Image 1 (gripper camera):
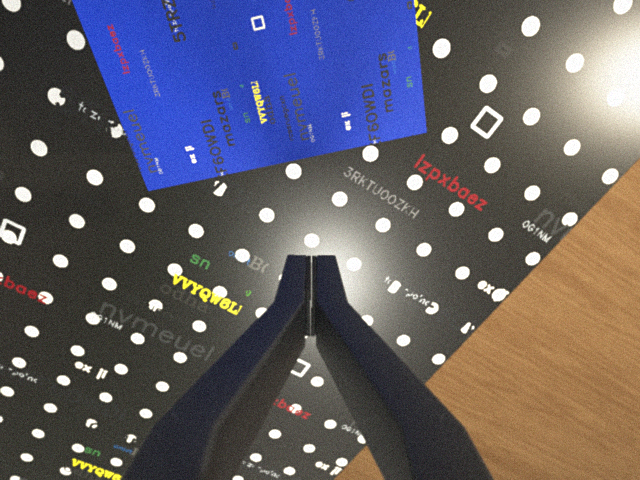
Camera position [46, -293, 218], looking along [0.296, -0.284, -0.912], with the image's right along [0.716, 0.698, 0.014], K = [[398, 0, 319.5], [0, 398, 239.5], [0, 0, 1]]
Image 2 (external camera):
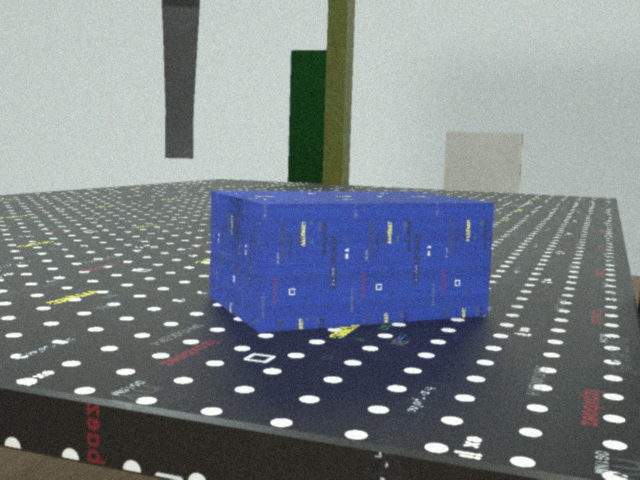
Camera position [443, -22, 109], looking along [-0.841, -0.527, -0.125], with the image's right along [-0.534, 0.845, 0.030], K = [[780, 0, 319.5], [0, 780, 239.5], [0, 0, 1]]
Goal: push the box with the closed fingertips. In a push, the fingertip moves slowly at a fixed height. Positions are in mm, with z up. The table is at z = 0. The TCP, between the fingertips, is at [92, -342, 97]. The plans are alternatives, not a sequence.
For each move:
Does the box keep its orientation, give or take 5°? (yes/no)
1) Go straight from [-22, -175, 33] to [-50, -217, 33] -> no
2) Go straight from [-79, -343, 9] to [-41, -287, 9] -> no
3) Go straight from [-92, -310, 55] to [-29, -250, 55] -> no
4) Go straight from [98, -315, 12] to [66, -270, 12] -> no
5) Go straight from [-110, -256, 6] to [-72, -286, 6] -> no
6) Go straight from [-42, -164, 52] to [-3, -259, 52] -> no
